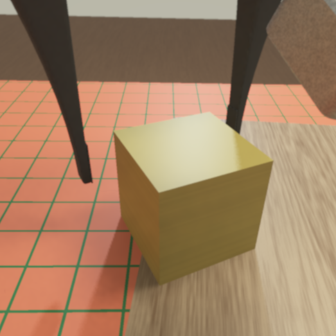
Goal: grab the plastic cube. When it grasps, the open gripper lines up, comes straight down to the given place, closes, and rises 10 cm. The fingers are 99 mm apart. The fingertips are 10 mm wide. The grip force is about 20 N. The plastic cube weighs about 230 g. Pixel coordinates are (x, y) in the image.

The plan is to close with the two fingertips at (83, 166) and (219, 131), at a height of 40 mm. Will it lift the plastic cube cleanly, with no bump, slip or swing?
No.
